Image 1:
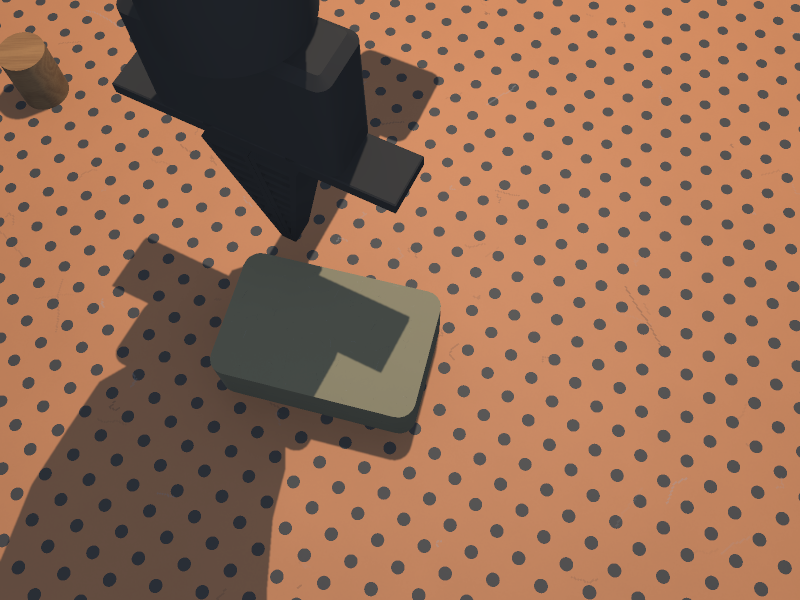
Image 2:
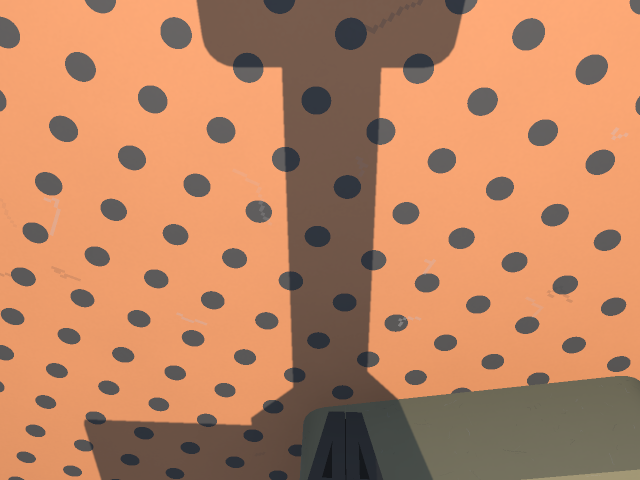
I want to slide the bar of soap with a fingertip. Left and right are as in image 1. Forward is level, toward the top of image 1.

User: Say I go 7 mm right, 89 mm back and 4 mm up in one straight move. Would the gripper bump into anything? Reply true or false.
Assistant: true
